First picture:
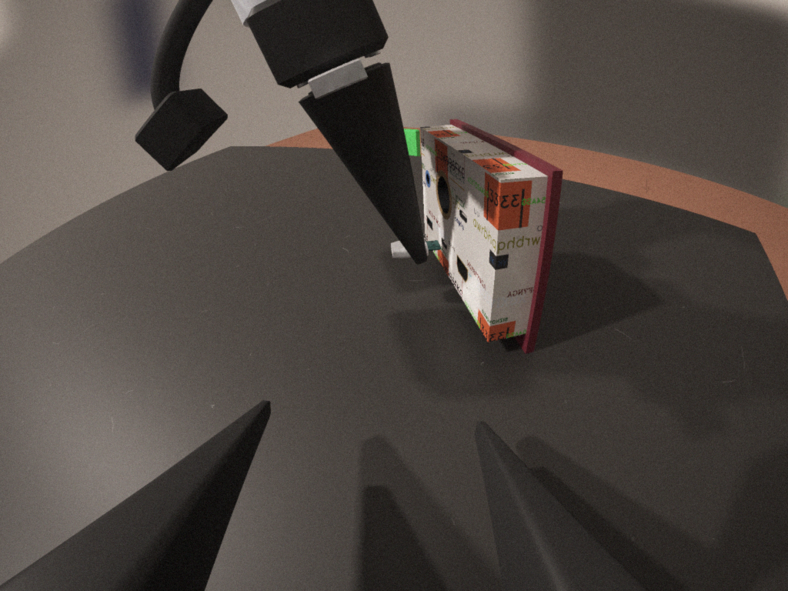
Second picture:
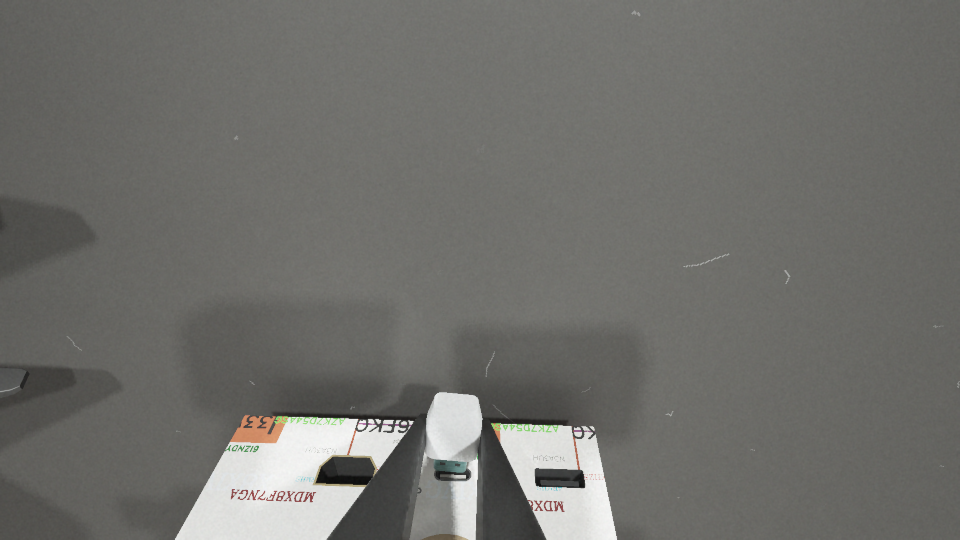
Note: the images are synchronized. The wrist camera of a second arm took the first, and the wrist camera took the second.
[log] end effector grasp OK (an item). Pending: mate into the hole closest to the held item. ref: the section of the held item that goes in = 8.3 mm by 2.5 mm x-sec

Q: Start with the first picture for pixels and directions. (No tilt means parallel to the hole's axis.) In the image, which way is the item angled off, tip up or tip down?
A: Tip down

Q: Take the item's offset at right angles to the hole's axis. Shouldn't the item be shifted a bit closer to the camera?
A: No

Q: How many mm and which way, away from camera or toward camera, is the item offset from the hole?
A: 0.6 mm toward the camera.

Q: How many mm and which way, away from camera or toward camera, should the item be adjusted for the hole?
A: 0.6 mm away from the camera.

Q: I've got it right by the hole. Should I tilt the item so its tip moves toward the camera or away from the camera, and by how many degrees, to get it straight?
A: Tip away from the camera, 5°
